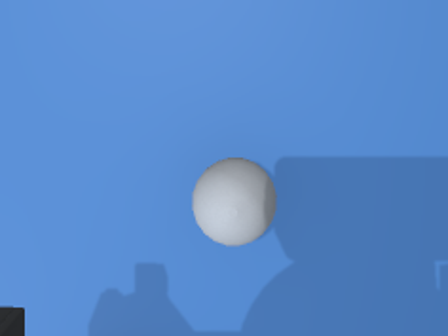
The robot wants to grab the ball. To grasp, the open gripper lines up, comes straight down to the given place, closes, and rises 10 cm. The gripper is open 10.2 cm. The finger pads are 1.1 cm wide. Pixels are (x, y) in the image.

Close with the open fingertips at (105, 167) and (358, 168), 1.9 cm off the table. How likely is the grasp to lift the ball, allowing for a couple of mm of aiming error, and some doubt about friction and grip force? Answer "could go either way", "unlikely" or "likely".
could go either way
